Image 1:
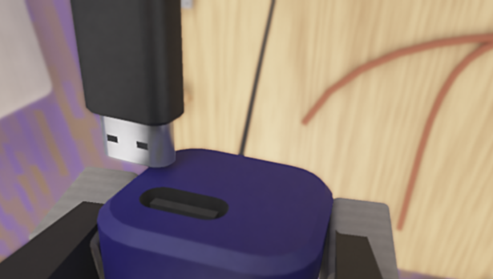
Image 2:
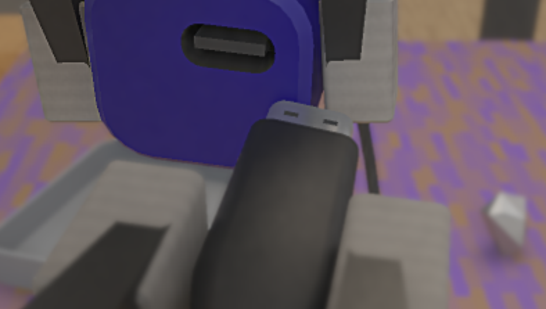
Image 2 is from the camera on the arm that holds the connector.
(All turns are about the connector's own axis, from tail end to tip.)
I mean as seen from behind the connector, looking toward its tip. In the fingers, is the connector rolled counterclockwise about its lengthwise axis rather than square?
No
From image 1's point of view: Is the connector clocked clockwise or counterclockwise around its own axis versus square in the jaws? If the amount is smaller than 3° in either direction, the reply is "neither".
Clockwise
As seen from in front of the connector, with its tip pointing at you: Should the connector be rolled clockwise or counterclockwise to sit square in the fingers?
Clockwise
